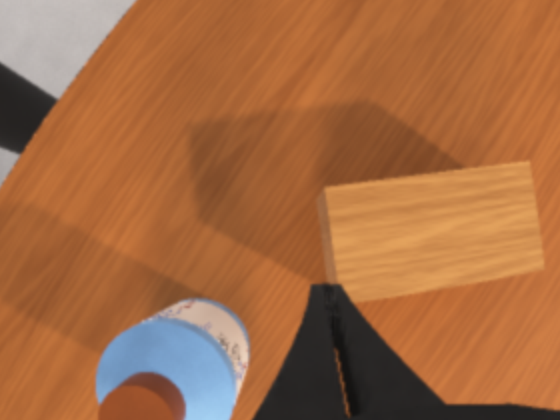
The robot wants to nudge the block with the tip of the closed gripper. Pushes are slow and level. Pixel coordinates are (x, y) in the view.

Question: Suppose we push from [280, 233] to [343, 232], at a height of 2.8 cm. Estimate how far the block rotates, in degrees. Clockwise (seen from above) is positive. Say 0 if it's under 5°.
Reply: 0
